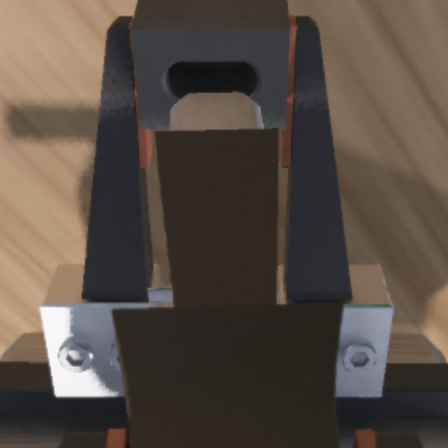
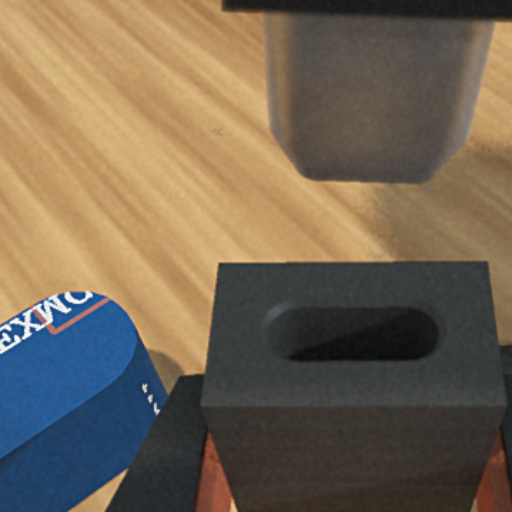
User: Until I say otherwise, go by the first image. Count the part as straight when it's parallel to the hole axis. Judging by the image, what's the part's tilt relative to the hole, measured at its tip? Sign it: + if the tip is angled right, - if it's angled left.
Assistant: -3°
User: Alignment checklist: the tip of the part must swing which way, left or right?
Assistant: right
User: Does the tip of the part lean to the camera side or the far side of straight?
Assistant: It leans to the camera side, by 3°.
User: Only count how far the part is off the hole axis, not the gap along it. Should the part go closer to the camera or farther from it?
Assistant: Farther
